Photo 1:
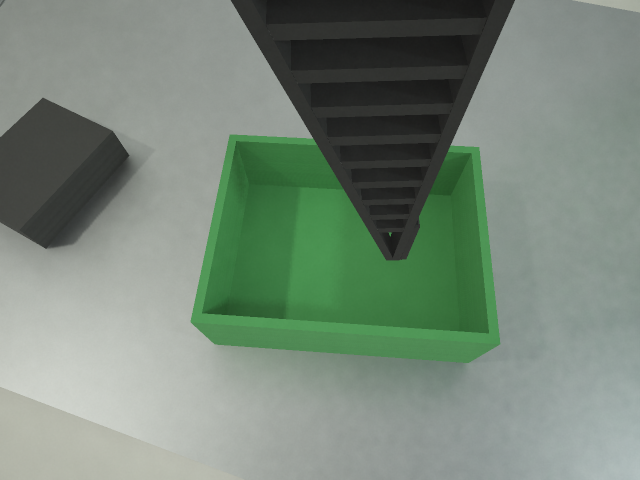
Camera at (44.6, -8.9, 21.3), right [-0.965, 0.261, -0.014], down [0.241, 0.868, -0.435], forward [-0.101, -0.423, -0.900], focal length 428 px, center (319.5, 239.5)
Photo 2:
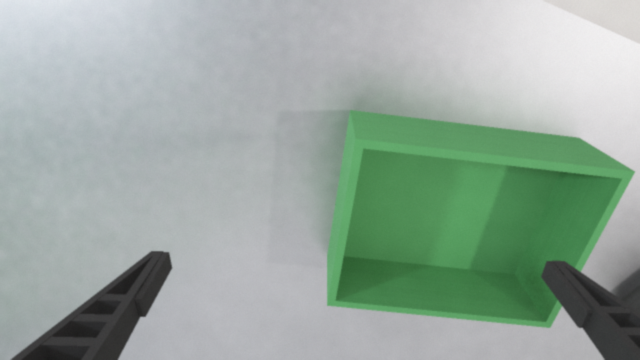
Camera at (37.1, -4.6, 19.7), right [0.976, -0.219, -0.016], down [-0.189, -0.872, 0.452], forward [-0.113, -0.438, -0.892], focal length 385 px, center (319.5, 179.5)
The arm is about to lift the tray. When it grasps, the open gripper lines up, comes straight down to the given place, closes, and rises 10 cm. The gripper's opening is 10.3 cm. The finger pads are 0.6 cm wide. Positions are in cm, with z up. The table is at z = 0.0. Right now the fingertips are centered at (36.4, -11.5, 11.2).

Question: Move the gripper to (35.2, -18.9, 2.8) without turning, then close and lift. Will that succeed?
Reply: Yes

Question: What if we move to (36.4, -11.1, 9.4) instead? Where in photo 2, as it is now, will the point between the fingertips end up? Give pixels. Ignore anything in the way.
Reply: (350, 216)

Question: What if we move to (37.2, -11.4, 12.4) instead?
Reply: (391, 285)

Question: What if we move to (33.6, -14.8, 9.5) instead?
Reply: (293, 317)

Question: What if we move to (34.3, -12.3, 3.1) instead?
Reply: (303, 175)

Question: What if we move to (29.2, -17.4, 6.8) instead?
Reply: (220, 325)

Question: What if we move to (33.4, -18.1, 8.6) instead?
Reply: (308, 358)

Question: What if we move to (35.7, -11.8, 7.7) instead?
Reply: (331, 210)
